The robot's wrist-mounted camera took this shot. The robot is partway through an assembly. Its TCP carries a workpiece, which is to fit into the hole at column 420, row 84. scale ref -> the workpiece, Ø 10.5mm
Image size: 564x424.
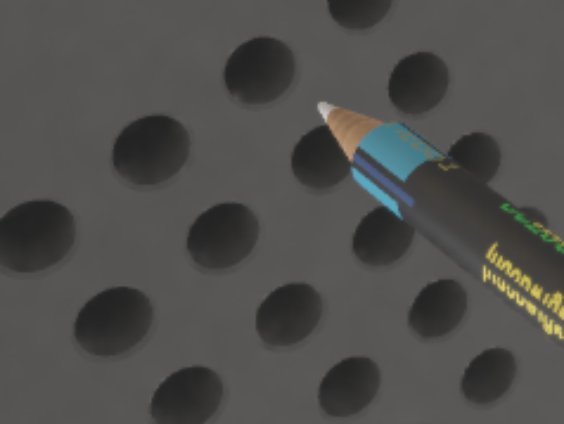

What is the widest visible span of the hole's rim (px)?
67 px

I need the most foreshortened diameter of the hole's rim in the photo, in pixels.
56 px

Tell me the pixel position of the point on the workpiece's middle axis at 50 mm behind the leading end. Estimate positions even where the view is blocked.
(507, 251)

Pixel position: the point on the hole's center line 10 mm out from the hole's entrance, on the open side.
(446, 100)

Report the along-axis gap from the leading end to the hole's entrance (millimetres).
15.0 mm

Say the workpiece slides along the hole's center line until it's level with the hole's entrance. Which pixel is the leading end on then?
(286, 79)

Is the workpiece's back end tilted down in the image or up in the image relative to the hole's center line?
Down

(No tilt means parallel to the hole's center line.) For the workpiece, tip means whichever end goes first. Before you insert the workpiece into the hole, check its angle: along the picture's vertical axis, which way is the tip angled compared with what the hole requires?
Up

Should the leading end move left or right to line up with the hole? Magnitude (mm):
Right, 22.8 mm

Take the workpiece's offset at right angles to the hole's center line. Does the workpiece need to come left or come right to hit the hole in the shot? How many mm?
Right, 22.8 mm

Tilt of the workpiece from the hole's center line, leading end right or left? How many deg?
Left, 7 deg

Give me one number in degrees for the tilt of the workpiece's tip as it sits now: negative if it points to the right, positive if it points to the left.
+7°

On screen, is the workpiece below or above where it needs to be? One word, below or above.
above
